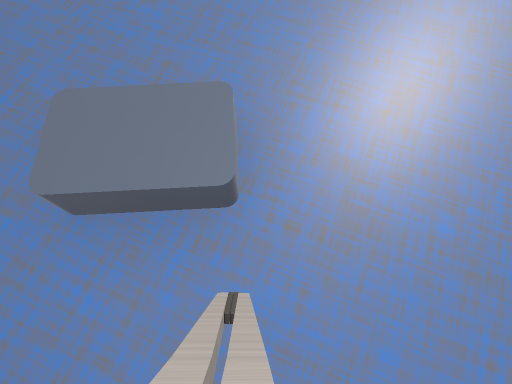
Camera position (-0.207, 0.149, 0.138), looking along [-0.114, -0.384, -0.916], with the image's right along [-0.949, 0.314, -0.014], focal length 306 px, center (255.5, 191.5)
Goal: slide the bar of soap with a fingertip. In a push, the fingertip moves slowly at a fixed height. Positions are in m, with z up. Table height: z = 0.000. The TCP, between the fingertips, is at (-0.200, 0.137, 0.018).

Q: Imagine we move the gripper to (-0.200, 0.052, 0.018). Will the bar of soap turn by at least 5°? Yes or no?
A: Yes

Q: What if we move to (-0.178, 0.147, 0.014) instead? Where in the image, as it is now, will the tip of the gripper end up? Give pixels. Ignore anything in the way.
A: (184, 345)

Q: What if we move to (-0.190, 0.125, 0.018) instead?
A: (200, 274)

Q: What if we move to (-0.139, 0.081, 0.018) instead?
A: (57, 211)

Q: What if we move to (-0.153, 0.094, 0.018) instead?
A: (93, 230)

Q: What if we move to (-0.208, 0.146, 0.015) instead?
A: (261, 313)
